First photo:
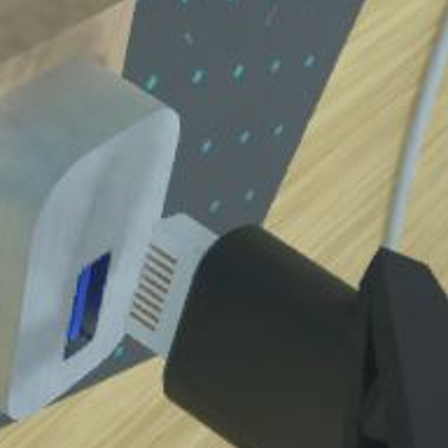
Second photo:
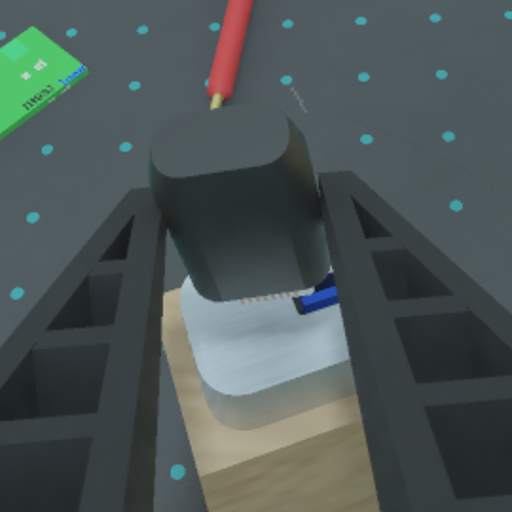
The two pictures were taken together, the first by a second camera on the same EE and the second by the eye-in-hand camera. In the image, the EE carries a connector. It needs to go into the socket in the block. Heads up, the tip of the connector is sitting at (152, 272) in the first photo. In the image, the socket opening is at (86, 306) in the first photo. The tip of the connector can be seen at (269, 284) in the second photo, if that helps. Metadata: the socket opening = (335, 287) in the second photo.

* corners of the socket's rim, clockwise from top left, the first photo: (79, 271), (111, 248), (93, 339), (62, 363)
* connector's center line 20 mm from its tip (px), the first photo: (304, 376)
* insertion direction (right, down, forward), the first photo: [-0.83, -0.54, 0.17]
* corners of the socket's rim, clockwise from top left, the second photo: (287, 286), (370, 259), (382, 288), (298, 317)
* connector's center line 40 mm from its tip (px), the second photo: (223, 148)
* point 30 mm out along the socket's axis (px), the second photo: (323, 164)
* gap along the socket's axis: 7 mm
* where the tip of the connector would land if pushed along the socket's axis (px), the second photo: (272, 310)
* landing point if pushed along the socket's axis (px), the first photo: (99, 236)
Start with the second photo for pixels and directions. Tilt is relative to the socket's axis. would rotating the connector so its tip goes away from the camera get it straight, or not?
no
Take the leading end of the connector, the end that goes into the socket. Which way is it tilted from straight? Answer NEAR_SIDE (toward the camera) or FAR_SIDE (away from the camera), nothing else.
FAR_SIDE
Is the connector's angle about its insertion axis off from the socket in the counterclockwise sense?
No.
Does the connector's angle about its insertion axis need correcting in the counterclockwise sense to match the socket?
Yes.
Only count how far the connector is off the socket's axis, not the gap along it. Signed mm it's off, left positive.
10 mm
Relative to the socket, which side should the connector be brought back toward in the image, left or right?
Right
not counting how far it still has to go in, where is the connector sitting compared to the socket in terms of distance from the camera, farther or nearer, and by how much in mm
nearer, 2 mm
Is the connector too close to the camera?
Yes.
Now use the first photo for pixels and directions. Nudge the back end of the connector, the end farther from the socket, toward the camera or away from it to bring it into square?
Away from it
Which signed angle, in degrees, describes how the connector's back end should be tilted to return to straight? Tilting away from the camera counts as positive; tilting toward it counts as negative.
+9°
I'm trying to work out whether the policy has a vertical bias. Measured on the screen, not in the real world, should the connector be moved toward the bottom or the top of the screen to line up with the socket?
Bottom
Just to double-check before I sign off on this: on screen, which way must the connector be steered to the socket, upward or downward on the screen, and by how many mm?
Downward, 7 mm
